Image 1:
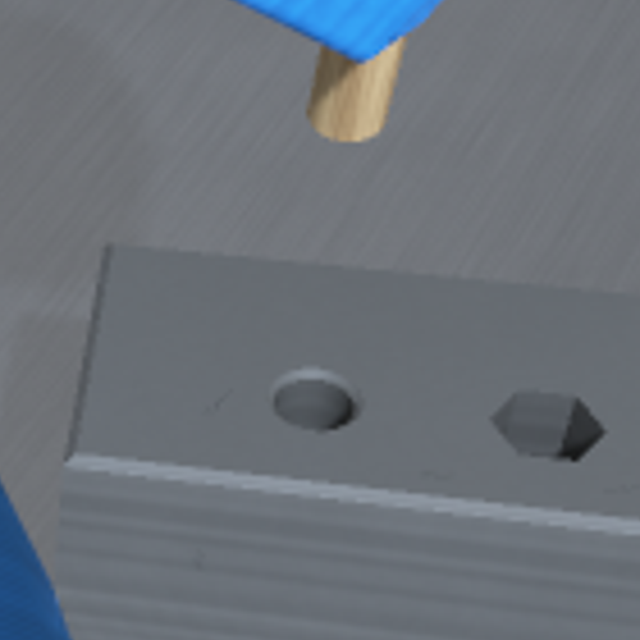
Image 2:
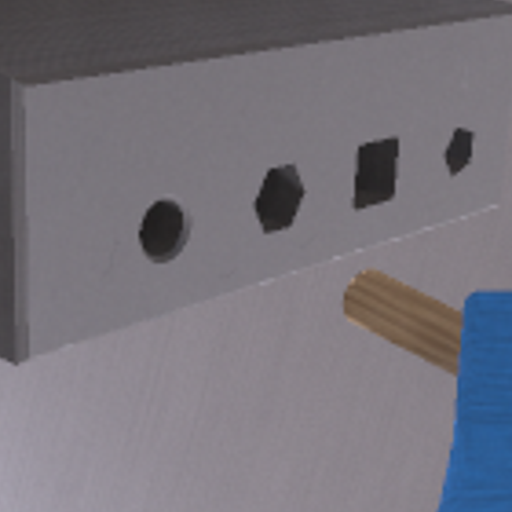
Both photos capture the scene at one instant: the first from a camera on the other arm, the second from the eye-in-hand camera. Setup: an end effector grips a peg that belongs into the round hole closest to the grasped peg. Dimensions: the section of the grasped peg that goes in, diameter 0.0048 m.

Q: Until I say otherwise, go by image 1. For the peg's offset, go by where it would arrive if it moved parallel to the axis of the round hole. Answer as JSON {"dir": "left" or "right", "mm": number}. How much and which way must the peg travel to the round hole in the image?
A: {"dir": "right", "mm": 1}
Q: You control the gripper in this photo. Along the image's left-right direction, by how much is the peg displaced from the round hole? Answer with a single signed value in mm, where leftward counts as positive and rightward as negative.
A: +1 mm
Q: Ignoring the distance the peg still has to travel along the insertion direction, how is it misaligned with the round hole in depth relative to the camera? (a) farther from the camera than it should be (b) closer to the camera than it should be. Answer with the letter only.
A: a
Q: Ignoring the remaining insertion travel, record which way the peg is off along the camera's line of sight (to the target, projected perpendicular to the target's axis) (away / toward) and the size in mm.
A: Away, 1 mm
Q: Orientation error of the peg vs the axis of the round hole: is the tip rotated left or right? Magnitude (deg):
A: left, 2.2°
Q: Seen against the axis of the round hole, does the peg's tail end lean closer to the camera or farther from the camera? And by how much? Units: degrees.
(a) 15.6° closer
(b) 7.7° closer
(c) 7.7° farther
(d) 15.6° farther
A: b
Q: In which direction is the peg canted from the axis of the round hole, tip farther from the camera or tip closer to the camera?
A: farther
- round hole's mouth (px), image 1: (315, 399)
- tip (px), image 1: (345, 120)
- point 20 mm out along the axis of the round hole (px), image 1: (359, 163)
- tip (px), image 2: (357, 292)
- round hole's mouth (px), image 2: (165, 229)
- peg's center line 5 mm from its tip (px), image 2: (406, 317)
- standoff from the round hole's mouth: 22 mm
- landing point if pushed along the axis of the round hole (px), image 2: (155, 219)
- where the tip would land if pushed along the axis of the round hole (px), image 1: (297, 385)
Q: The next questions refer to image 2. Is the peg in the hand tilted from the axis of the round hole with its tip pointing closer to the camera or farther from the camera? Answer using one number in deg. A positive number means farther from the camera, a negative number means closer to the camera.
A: -5.0
